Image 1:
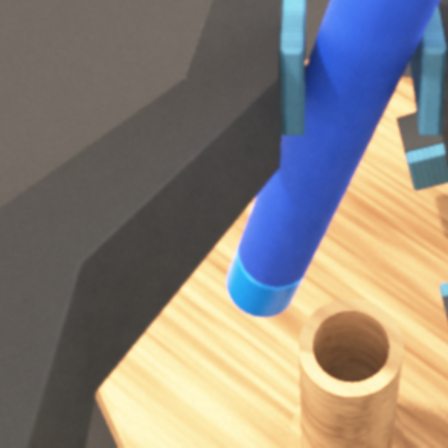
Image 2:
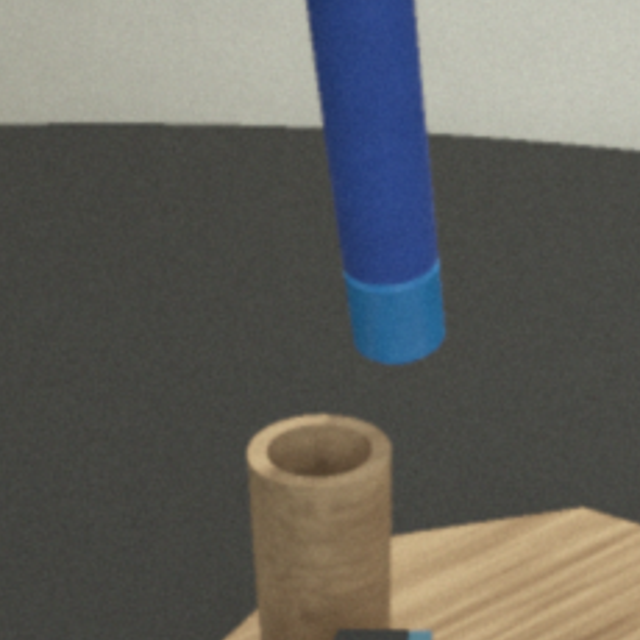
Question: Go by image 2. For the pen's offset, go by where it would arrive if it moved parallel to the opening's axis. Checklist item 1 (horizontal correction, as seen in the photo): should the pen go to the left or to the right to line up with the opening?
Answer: Left
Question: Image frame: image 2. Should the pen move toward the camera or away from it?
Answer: toward
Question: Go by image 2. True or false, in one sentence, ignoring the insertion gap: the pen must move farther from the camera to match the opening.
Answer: False, it must not move farther from the camera.
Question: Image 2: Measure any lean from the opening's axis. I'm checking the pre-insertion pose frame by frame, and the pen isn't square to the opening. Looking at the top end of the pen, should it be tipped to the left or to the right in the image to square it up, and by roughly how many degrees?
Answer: To the right, about 6°
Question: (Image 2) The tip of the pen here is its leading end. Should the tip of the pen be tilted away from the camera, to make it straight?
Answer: No
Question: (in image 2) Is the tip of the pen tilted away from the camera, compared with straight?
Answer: Yes
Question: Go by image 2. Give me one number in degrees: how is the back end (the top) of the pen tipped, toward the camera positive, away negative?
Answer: +12°
